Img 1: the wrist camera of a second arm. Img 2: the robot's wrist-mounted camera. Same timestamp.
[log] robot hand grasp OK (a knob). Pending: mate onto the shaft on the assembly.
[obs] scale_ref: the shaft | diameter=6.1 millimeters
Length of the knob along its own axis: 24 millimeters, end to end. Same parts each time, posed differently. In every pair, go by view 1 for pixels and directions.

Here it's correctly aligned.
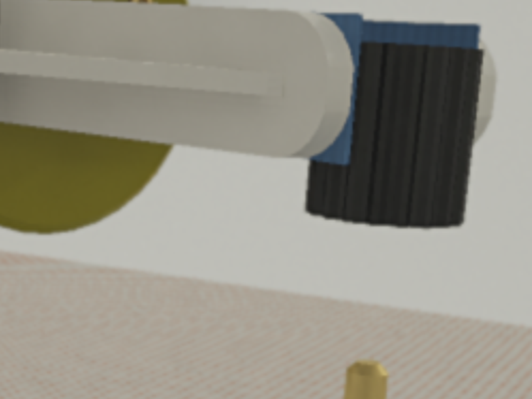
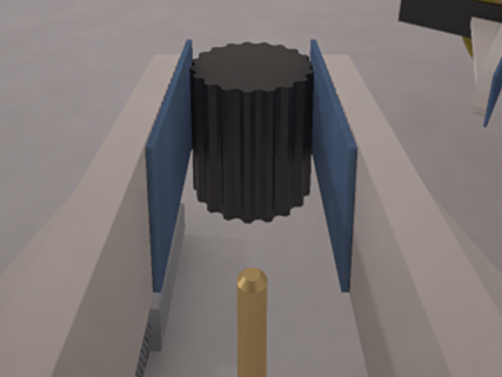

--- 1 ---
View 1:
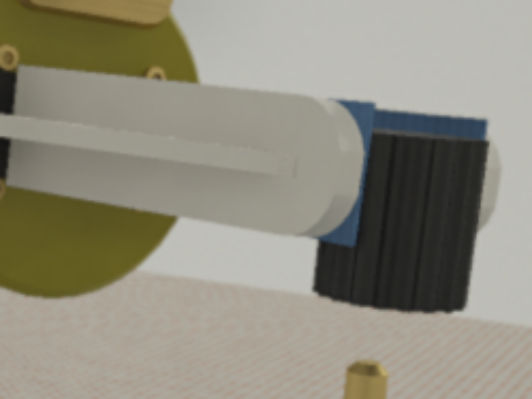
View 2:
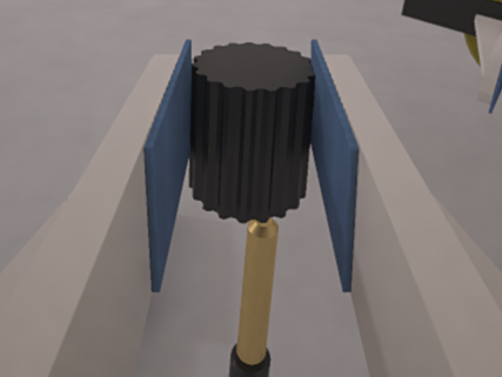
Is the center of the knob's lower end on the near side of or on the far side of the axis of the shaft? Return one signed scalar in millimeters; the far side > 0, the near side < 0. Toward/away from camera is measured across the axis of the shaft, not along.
+3.4

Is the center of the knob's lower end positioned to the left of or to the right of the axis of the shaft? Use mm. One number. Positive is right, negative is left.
+1.9

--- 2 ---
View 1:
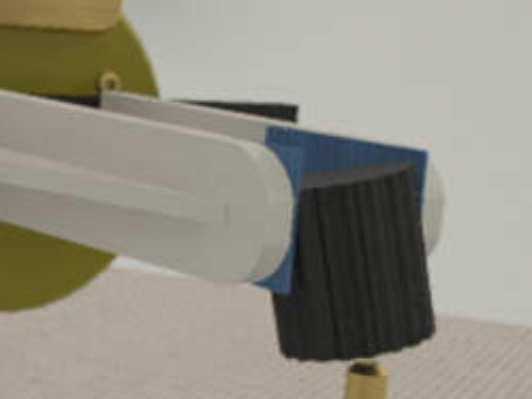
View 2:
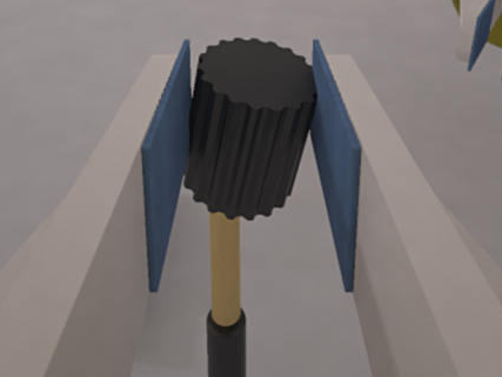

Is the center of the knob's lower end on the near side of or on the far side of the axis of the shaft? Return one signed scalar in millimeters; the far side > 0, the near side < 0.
-1.8

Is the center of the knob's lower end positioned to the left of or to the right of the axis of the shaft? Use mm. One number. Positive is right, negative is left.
-1.8

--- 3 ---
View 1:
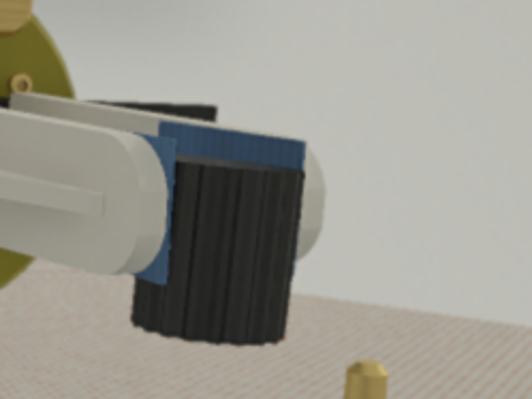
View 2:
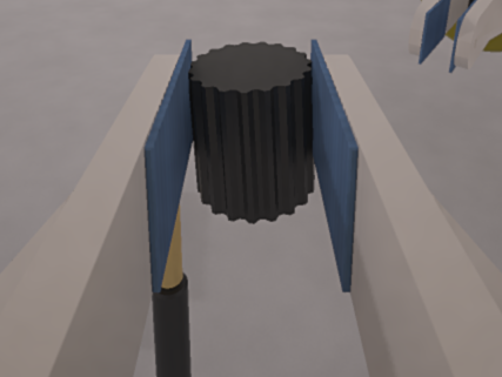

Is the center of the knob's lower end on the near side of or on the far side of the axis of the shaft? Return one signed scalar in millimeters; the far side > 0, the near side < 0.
-3.8

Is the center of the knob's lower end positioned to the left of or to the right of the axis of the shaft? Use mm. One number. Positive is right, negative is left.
-23.0

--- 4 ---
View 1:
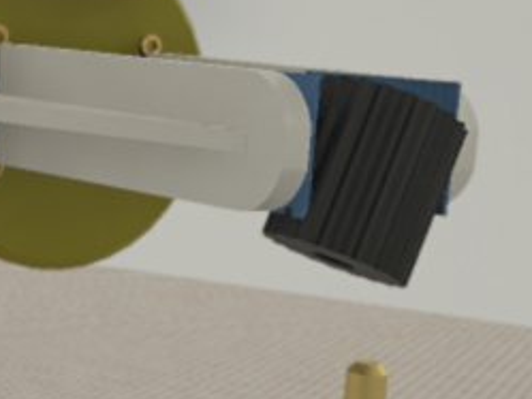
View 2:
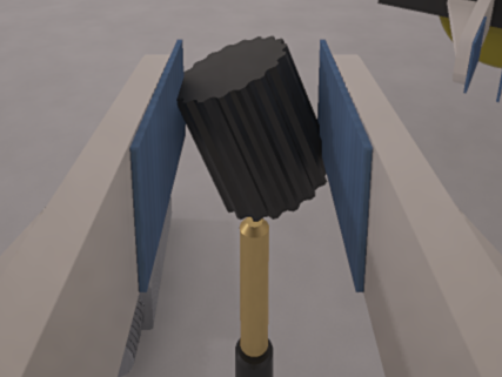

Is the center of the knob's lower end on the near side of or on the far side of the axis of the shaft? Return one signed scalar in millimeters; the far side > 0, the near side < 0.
+0.9

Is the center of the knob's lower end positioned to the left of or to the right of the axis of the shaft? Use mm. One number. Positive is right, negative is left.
-6.3
